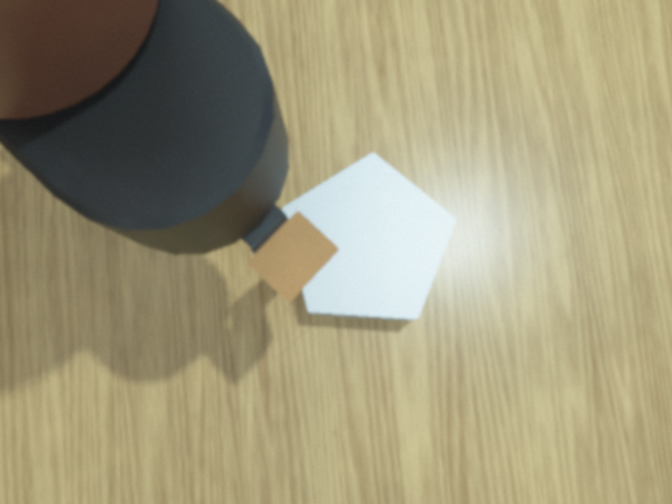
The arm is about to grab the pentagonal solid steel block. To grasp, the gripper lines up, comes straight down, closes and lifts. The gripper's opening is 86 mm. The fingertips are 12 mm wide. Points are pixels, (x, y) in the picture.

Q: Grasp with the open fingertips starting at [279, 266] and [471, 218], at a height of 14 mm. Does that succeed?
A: Yes.
